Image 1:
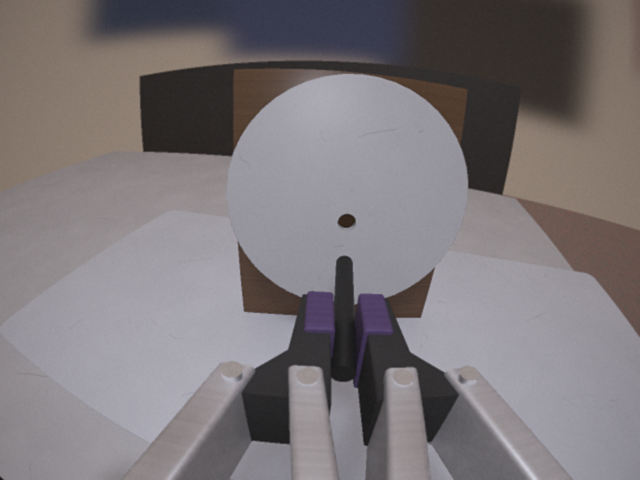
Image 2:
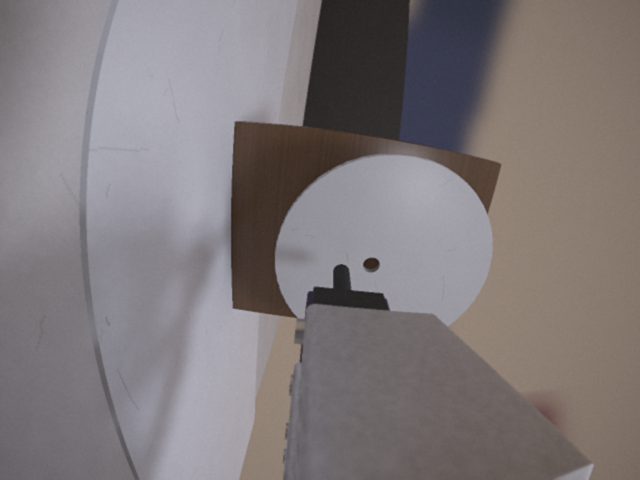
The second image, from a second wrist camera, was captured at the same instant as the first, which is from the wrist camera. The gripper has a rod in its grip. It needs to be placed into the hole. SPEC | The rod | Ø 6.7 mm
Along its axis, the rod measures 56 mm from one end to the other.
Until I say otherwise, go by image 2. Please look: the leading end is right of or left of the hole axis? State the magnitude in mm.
12.8 mm left
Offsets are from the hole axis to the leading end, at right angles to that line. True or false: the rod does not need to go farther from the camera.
False
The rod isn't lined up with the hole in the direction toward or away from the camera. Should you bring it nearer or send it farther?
Farther
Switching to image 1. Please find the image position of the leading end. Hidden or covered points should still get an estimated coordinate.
(344, 262)
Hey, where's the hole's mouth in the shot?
(346, 222)
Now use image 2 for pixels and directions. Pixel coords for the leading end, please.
(341, 271)
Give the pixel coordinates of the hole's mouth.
(371, 265)
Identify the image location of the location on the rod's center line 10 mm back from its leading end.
(341, 283)
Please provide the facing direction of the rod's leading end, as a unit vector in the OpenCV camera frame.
[0.03, -0.37, 0.93]
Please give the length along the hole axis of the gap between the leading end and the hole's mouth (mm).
9.3
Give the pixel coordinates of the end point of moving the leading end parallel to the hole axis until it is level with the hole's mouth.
(340, 260)
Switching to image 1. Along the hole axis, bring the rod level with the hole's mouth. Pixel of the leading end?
(342, 251)
